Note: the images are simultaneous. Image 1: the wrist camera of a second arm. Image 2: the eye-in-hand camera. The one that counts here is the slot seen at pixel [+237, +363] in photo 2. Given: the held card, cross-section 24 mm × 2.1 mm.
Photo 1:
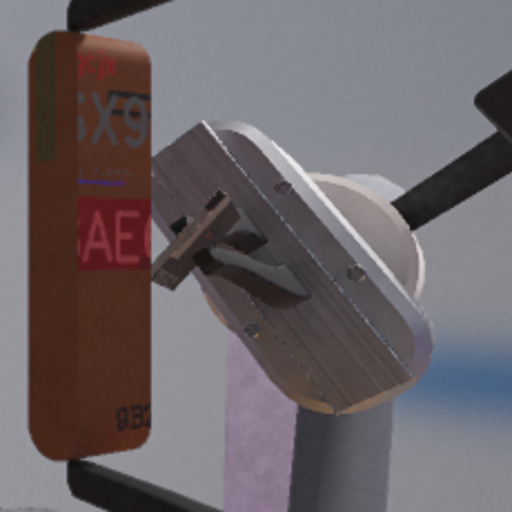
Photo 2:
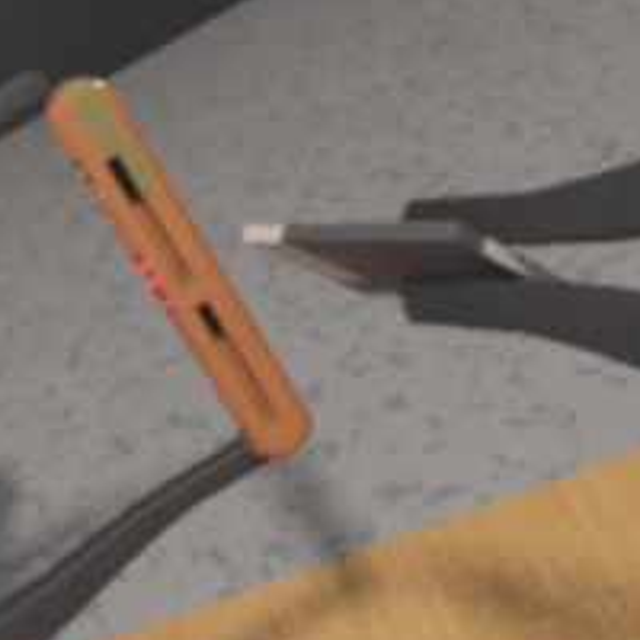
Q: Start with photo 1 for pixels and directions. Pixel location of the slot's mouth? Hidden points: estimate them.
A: (131, 339)
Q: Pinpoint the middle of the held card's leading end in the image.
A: (183, 235)
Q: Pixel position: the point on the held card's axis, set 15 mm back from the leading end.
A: (193, 244)
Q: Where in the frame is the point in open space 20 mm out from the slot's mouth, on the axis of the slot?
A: (205, 334)
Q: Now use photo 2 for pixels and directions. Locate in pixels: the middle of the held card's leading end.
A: (306, 261)
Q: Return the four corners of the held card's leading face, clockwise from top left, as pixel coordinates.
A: (244, 225), (366, 280), (362, 295), (240, 241)
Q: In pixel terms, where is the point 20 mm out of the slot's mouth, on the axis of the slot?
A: (267, 402)
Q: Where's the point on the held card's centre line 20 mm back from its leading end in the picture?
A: (430, 263)
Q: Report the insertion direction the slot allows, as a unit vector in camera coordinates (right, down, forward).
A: [-0.06, -0.16, 0.98]
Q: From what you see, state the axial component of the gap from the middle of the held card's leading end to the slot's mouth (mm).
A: 32
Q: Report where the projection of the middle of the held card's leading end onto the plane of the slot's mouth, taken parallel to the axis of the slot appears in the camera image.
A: (249, 223)
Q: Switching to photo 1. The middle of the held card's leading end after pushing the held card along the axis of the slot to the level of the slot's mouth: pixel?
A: (74, 234)
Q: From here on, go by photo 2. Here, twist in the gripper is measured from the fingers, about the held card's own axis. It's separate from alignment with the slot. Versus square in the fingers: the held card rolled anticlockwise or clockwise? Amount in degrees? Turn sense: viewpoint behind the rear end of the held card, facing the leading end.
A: 17° clockwise
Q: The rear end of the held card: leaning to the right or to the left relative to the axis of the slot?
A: Right
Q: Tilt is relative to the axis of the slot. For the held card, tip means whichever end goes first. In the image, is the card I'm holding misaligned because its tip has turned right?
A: No
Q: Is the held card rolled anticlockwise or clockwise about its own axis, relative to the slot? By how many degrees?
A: 37° anticlockwise
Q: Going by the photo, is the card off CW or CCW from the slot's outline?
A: It's off 37° CCW.
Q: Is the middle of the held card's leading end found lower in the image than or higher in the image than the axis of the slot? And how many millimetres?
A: 24 mm higher
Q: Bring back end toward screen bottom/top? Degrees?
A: Toward screen bottom, 9°
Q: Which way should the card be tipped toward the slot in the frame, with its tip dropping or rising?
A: rising
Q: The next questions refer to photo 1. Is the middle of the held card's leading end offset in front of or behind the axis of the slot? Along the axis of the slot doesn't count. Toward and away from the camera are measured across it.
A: Behind
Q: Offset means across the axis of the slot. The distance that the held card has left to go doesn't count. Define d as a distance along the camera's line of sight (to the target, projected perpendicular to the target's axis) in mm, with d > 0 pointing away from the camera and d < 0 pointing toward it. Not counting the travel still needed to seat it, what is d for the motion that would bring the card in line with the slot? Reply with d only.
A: -12
